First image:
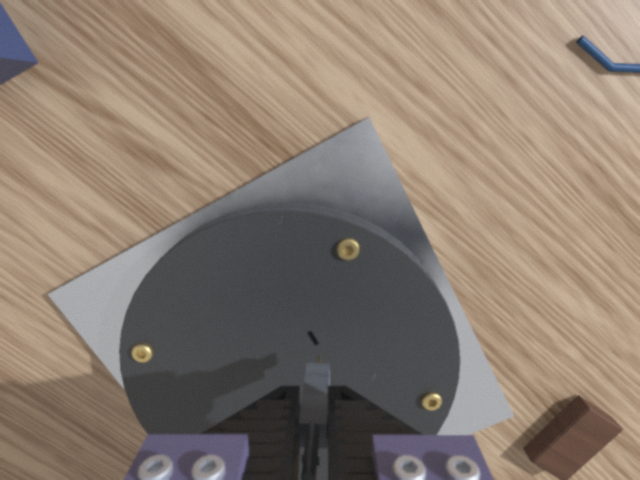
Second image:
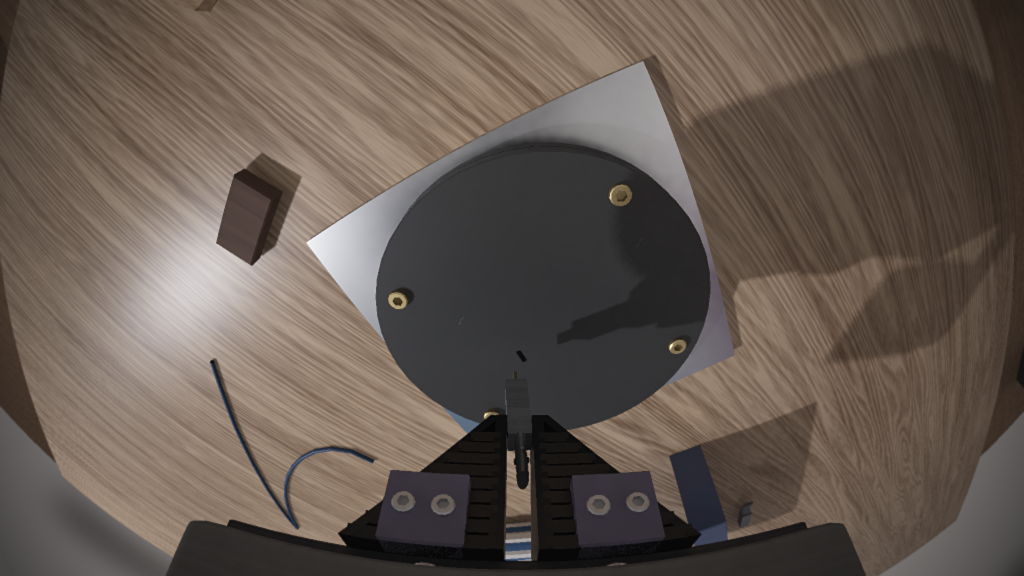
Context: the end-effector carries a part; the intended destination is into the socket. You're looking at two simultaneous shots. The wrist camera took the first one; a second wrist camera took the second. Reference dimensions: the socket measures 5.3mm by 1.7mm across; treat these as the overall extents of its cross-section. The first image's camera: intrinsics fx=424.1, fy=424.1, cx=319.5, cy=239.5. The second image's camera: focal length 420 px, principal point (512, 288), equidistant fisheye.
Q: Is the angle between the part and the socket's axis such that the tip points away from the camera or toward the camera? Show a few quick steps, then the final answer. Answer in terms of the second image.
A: Tip at (515, 376)
30 mm back along its center line: (520, 451)
If it were straight, that would be at (514, 455)
The difference has a component of 3.5 px toward the camera
At about 2.22 px/mm, that's 3.5 / 2.22 = 1.6 mm
Its back end leans asin(1.6 / 30) = 3° that way, so its tip points away from the camera
=> Away

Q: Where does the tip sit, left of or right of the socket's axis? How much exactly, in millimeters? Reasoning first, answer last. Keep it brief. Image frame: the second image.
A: Tip at (515, 376), socket at (521, 356)
Gap along the axis ≈ 11.0 mm
Pushed straight in, it lands at (515, 353)
Its miss has a component of 6.5 px left
Scale that way ≈ 3.02 px/mm
Offset = 6.5 / 3.02 = 2.2 mm
=> Left, 2.2 mm

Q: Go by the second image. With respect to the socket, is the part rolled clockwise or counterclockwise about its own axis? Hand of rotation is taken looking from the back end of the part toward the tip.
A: Clockwise

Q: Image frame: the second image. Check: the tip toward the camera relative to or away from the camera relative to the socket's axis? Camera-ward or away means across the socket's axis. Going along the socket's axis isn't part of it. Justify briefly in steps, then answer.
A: The second image: tip at (515, 376), socket at (521, 356)
The first image: tip at (319, 362), socket at (312, 338)
Let g be the gap along the axis, d the offset away from the second image's camera, and s the offset to the right in the second image
s ≈ -2.1 mm
In the second image it looks 6.3 mm out along the axis: 0.66 g + 0.76 d + 0.01 s = 6.3
In the first image it looks 6.6 mm out along the axis: 0.52 g - 0.86 d + 0.06 s = 6.6
Solving: g = 11.0 mm, d = -1.2 mm
=> Toward

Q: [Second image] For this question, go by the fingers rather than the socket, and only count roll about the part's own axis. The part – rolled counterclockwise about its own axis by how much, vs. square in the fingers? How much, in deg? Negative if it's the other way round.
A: 0

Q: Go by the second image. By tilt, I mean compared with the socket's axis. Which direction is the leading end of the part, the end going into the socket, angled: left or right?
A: left

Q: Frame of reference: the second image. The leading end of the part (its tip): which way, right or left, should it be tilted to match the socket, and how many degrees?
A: Right, 3°
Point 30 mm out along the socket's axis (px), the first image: (309, 403)
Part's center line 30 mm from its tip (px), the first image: (311, 447)
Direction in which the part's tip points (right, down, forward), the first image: [0.06, -0.36, 0.93]
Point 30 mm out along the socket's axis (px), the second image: (522, 426)
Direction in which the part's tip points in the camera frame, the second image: [-0.04, -0.48, 0.88]
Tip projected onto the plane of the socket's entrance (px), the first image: (319, 341)

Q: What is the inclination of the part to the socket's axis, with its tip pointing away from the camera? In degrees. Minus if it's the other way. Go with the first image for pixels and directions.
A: -3

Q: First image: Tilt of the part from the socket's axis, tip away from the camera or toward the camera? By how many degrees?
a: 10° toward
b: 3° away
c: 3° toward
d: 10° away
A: c
